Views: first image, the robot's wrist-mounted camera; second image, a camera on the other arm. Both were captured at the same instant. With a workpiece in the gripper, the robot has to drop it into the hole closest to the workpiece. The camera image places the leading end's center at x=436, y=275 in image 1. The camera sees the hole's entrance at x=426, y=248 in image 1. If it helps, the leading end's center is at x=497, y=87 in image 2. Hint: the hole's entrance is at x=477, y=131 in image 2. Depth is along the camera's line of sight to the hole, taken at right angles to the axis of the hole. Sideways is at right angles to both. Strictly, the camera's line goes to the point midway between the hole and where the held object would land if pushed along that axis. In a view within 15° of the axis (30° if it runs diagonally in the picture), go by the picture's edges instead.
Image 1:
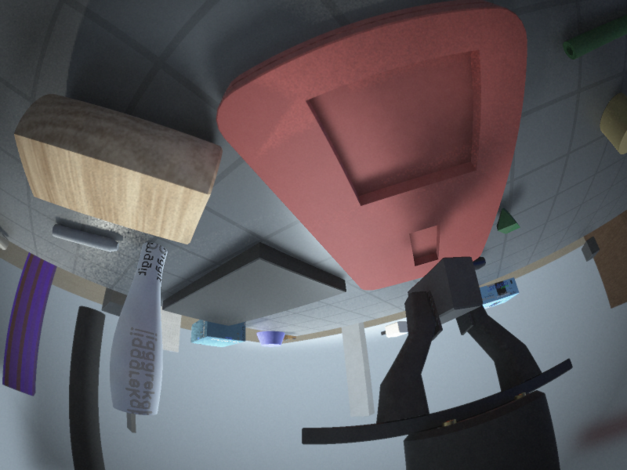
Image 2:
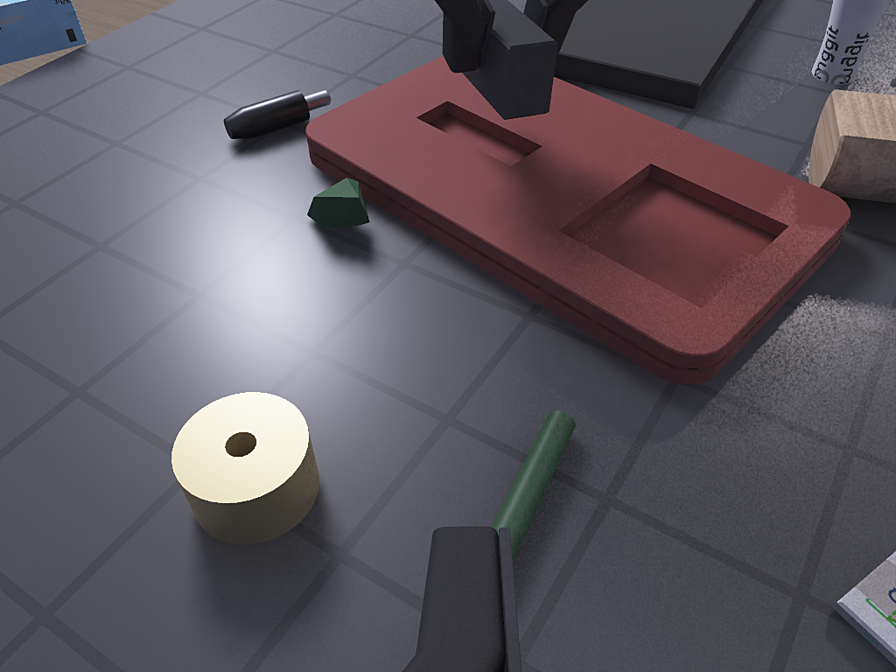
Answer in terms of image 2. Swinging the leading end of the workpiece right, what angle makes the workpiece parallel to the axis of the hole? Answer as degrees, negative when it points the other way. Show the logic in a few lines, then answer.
Leading end at x=497, y=87
20 mm back along its center line: x=502, y=24
If it were straight, that would be at x=499, y=25
The difference has a component of 2.9 px right
At about 3.32 px/mm, that's 2.9 / 3.32 = 0.9 mm
Its back end leans asin(0.9 / 20) = 3° that way, so its leading end points left
Final answer: 3
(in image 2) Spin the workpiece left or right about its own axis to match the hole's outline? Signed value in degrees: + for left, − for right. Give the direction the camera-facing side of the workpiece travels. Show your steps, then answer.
Across its leading end, its midline runs from x=477, y=89 to x=516, y=84
Matched to the hole, that would run from x=482, y=93 to x=511, y=80
So it's rolled about 25° left
Final answer: -25
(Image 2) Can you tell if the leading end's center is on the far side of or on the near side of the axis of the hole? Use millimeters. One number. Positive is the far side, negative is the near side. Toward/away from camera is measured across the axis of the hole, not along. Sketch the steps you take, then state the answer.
Image 2: leading end at x=497, y=87, hole at x=477, y=131
Image 1: leading end at x=436, y=275, hole at x=426, y=248
Let g be the gap along the axis, d the offset away from image 2's camera, and s the offset to the right in image 2
s ≈ 6.2 mm
In image 2 it looks 13.8 mm out along the axis: 0.86 g + 0.52 d - 0.01 s = 13.8
In image 1 it looks 0.8 mm across the axis (right is positive): -0.82 d - 0.58 s = 0.8
Solving: g = 19.4 mm, d = -5.4 mm
Final answer: -5.4
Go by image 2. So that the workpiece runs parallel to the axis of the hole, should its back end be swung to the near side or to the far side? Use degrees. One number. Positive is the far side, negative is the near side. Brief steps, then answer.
If it were straight, the workpiece would be seen about 62° from end-on
It's seen about 65° from end-on
Its back end leans 65 - 62 = 3° to the far side, so its leading end points to the near side
Final answer: -3
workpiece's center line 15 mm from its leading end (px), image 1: x=441, y=304
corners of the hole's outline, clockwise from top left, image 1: x=409, y=233, x=440, y=224, x=438, y=259, x=414, y=266
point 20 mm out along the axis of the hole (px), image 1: x=435, y=281
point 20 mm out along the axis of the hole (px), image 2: x=478, y=77
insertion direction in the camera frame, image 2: [0.01, 0.69, 0.72]
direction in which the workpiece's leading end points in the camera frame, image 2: [-0.03, 0.73, 0.68]
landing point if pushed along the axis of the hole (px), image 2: x=495, y=140
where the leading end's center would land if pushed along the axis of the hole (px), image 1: x=425, y=241
